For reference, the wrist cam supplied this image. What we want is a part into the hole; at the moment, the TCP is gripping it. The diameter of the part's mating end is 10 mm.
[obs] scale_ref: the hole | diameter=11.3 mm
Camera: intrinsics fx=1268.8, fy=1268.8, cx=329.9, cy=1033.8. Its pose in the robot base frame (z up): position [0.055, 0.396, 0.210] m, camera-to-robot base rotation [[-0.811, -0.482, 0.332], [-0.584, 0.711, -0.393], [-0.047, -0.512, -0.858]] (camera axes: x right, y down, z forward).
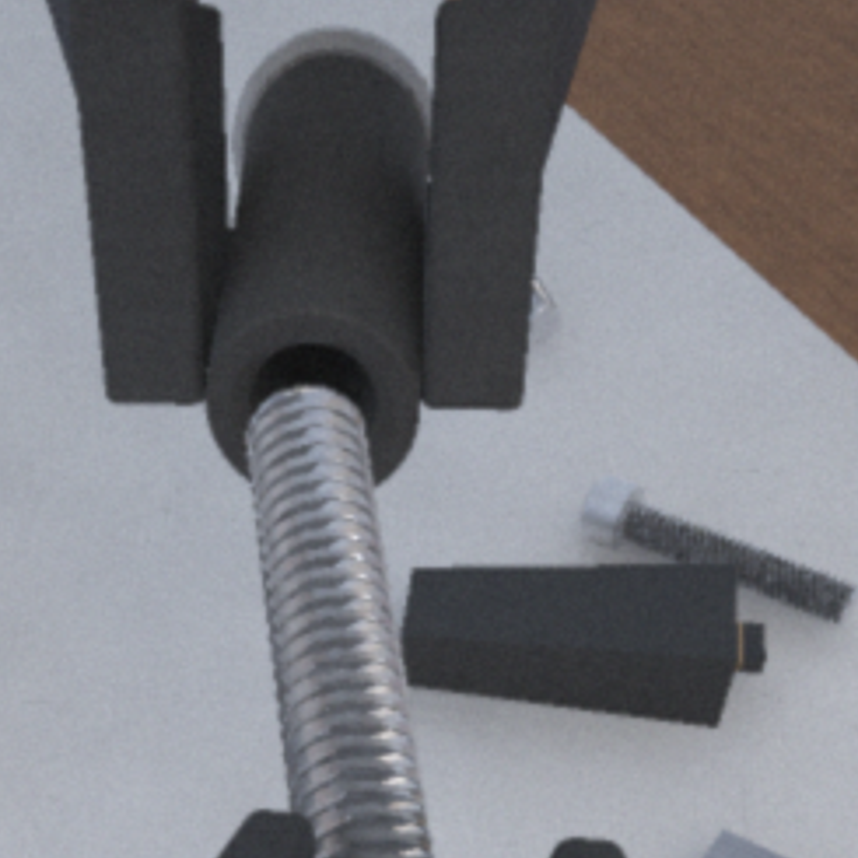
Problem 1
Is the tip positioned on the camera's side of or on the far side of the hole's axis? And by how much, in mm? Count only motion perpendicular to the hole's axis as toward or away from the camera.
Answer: 2.5 mm to the camera's side

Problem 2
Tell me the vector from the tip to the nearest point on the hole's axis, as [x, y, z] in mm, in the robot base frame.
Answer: [-0.1, -0.1, -2.6]

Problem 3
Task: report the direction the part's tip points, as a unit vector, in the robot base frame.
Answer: [0.66, -0.74, 0.14]

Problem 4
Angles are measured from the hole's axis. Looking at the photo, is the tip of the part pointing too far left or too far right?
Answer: It's pointing too far left.

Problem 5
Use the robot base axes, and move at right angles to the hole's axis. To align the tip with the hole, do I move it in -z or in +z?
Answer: -z

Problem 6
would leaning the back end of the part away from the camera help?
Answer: no

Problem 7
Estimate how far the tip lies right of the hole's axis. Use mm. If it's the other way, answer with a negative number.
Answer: -0.5

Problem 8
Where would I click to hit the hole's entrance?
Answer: [312, 415]

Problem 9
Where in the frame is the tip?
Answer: [304, 433]

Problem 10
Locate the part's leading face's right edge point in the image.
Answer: [361, 433]

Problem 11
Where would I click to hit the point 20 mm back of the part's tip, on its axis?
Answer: [331, 622]

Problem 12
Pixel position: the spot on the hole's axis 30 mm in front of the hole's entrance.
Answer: [287, 668]

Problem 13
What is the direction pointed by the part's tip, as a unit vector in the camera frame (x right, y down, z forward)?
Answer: [-0.11, -0.91, 0.39]

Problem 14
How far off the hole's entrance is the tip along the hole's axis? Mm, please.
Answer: 5.9 mm

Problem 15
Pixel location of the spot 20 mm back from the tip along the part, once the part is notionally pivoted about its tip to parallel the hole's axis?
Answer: [287, 603]

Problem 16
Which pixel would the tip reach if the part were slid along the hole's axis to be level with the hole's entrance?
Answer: [308, 388]
